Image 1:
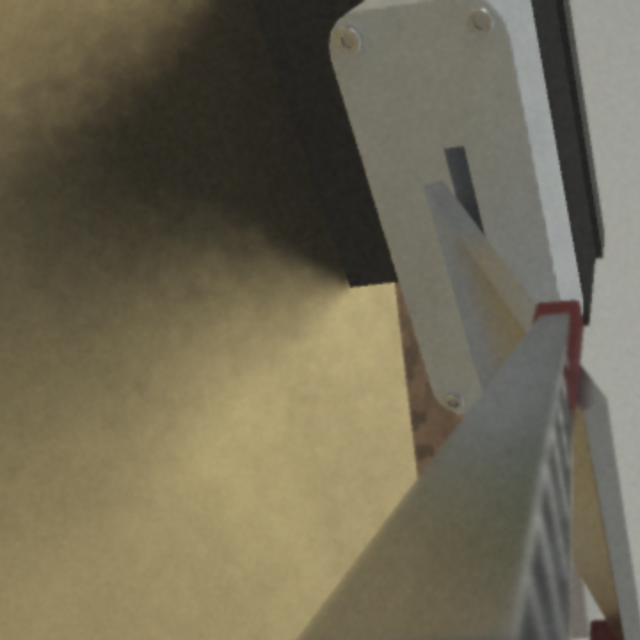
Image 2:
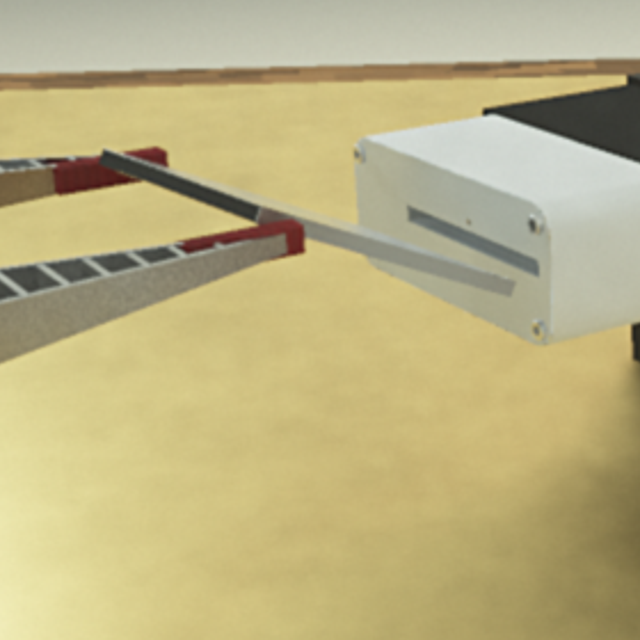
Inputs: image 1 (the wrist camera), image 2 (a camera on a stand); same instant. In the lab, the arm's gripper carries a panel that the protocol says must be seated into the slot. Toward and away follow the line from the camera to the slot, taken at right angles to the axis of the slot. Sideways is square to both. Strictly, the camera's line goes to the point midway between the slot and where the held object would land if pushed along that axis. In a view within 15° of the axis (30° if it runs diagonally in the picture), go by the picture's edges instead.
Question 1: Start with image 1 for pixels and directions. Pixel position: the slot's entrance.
(486, 281)

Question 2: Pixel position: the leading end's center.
(467, 310)

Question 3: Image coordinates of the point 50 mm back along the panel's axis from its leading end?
(544, 431)

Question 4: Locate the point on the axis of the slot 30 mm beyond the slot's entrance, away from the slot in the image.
(467, 339)

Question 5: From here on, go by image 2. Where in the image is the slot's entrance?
(470, 239)

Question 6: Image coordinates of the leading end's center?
(431, 259)

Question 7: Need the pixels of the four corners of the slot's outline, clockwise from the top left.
(407, 204), (538, 260), (539, 278), (408, 221)

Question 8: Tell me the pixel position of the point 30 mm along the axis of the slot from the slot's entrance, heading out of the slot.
(374, 260)

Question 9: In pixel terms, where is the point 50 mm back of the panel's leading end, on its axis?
(289, 217)

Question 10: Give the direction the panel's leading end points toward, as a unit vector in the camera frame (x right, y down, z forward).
[0.61, 0.16, 0.77]

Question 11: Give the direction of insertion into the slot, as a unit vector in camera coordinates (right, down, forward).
[0.79, -0.22, 0.57]

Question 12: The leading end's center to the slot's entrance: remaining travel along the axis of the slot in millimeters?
13.2 mm

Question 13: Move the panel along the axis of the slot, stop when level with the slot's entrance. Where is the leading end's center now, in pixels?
(472, 250)

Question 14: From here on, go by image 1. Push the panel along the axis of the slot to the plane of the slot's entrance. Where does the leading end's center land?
(476, 286)

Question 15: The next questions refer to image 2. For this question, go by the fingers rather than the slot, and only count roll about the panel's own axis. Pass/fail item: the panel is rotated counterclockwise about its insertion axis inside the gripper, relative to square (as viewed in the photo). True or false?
True

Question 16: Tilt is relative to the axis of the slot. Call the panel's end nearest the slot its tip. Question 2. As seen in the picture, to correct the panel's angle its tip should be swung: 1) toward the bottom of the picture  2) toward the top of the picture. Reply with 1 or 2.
2

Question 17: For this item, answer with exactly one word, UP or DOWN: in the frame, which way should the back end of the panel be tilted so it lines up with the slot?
DOWN

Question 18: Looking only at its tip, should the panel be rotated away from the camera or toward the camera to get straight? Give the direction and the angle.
Toward the camera, 17°

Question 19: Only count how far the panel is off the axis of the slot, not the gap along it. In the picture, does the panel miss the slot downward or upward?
It misses downward in the picture.

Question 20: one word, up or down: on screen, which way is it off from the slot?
down

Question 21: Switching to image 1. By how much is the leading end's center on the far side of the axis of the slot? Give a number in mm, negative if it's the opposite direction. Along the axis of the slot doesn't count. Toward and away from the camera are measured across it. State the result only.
2.3

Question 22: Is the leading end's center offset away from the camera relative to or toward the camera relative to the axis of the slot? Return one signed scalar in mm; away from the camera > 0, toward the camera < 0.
2.3
